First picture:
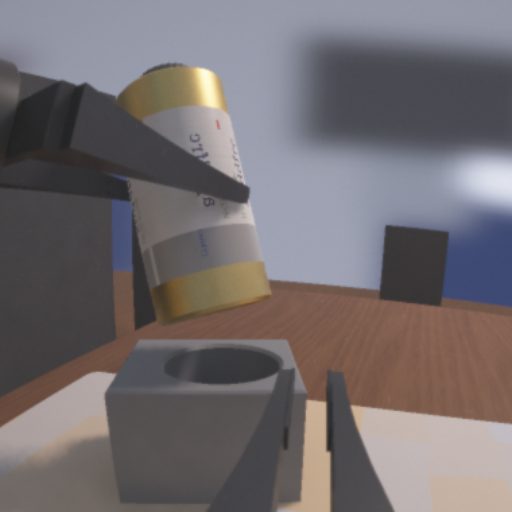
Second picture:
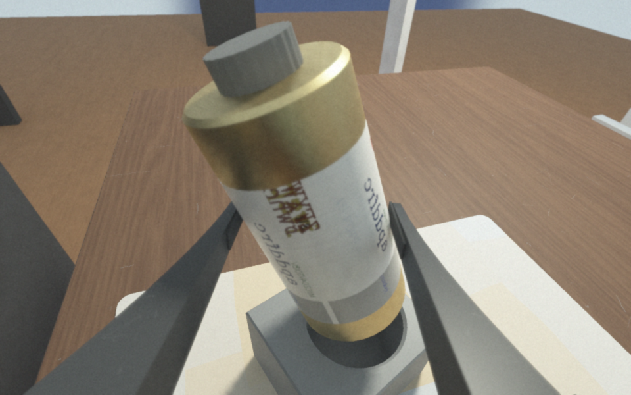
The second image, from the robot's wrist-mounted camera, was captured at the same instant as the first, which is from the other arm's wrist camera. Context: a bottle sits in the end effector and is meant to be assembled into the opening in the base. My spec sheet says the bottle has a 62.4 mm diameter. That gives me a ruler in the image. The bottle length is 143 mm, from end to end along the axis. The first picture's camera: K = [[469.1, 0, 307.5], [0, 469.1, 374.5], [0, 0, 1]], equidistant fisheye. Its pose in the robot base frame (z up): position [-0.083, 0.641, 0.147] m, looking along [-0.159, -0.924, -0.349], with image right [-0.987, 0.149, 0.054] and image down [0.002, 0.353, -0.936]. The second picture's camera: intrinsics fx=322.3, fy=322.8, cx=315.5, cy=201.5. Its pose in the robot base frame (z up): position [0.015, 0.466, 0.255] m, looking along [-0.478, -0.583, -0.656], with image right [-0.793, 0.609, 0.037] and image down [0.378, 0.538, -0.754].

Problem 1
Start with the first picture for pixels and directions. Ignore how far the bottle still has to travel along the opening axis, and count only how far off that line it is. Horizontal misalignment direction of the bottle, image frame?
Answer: left

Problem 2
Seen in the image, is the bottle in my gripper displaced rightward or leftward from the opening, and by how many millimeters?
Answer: Leftward, 3.3 mm

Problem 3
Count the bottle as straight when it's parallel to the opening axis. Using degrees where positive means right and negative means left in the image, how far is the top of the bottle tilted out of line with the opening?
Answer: -14°

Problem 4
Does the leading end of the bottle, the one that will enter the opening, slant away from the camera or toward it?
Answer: toward

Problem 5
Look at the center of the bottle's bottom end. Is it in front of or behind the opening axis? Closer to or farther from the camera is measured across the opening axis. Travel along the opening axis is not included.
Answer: behind

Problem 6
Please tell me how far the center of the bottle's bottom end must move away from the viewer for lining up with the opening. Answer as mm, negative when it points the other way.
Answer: -3.2
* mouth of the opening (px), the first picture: (221, 361)
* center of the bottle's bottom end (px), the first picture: (215, 312)
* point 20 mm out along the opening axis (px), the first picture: (221, 325)
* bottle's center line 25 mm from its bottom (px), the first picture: (204, 267)
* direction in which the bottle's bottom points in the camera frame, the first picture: [0.23, 0.96, 0.15]
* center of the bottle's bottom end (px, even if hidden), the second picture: (351, 291)
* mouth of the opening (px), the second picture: (354, 315)
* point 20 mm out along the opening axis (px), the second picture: (358, 298)
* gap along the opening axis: 26.6 mm
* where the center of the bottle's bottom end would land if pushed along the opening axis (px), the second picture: (347, 315)
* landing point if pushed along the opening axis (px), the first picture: (215, 359)

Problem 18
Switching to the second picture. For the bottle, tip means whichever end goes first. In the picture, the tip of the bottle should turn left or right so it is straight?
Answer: left

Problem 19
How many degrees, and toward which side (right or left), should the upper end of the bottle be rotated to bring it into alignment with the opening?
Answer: 20° to the right
